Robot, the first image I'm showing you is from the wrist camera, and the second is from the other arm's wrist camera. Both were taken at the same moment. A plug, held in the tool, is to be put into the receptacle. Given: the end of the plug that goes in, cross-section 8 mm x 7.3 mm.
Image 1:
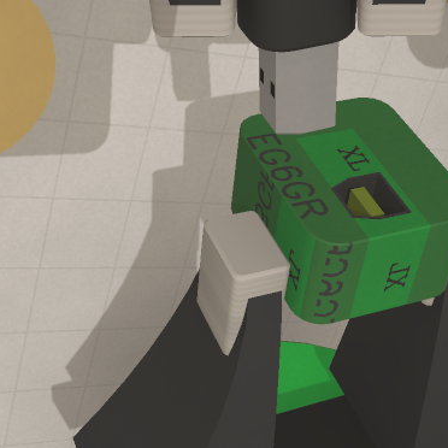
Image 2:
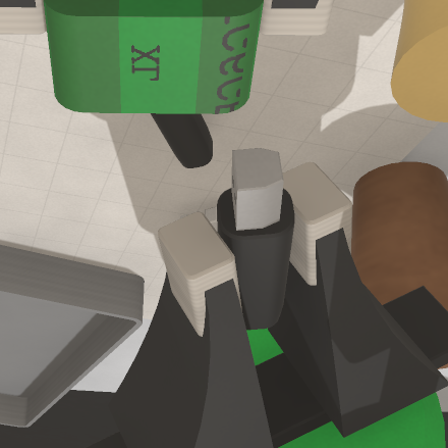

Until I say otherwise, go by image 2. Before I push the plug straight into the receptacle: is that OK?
No. Swing the plug's back end 5° to the left and 6° toward the viewer, pivoting on its tip. Twist it 3° anticlockwise, as seen from its back end. Shift the plug 15.3 mm to the left. Then push it straight in.
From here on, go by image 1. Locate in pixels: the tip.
(294, 117)
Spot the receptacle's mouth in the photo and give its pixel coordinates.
(368, 197)
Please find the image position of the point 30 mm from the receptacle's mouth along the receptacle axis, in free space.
(415, 6)
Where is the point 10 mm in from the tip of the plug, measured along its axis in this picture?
(295, 43)
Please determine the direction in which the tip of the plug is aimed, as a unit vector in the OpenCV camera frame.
[0.03, 0.74, 0.67]
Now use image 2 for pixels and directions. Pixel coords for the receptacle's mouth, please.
(163, 73)
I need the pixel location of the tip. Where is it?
(257, 167)
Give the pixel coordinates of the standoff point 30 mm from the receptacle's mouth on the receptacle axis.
(159, 208)
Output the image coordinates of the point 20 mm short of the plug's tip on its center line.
(254, 234)
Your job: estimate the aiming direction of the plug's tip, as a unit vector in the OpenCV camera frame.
[-0.12, -0.51, -0.85]
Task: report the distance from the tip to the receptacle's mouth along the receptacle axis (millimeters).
17.6 mm
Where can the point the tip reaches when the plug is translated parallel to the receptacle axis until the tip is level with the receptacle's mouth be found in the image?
(273, 82)
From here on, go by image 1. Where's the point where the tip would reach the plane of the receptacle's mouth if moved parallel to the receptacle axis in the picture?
(277, 224)
